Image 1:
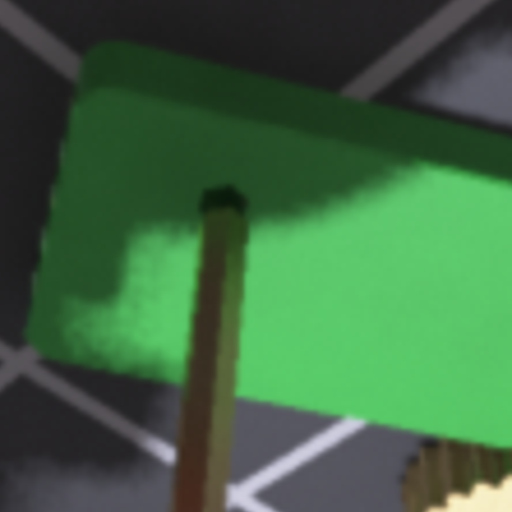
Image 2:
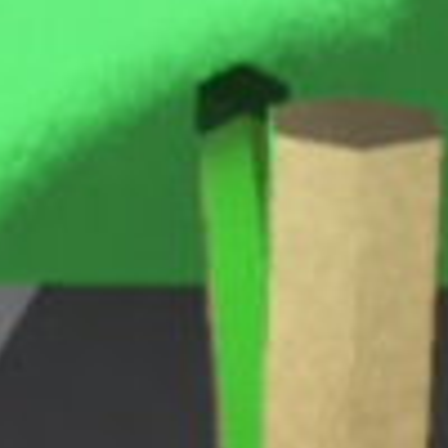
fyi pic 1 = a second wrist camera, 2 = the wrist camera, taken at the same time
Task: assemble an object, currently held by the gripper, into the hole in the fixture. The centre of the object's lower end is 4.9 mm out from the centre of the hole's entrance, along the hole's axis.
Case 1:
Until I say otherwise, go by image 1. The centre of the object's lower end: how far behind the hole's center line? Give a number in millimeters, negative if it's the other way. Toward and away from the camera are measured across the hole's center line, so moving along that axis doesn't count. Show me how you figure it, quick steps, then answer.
Image 1: tip at [224, 223], hole at [223, 205]
Image 2: tip at [244, 159], hole at [242, 109]
Let g be the gap along the axis, d the offset away from image 1's camera, and s the offset to the right in image 1
s ≈ 0.2 mm
In image 1 it looks 2.1 mm out along the axis: 0.64 g + 0.77 d = 2.1
In image 2 it looks 3.1 mm out along the axis: 0.39 g - 0.9 d + 0.19 s = 3.1
Solving: g = 4.8 mm, d = -1.3 mm
Answer: -1.3
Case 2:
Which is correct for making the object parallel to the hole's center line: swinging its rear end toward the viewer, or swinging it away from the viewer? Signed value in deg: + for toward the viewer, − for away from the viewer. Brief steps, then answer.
If it were straight, the object would be seen about 40° from end-on
It's seen about 45° from end-on
Its rear end leans 45 - 40 = 5° away from the viewer, so its tip points toward the viewer
Answer: 5
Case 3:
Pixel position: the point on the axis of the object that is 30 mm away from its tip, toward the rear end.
[205, 425]
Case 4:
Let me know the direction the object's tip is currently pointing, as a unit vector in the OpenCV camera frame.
[0.06, -0.83, 0.55]
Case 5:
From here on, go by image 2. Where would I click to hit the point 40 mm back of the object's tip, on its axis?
[273, 416]
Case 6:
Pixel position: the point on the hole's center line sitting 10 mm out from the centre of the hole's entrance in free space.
[243, 173]
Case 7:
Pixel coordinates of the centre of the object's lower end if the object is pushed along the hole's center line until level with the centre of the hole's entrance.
[244, 128]
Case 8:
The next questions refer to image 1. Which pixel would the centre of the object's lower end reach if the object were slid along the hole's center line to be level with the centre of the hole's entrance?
[225, 197]
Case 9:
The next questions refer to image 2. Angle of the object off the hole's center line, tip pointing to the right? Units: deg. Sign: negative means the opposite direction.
-2
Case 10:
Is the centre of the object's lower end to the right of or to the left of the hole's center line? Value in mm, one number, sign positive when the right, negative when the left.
0.1
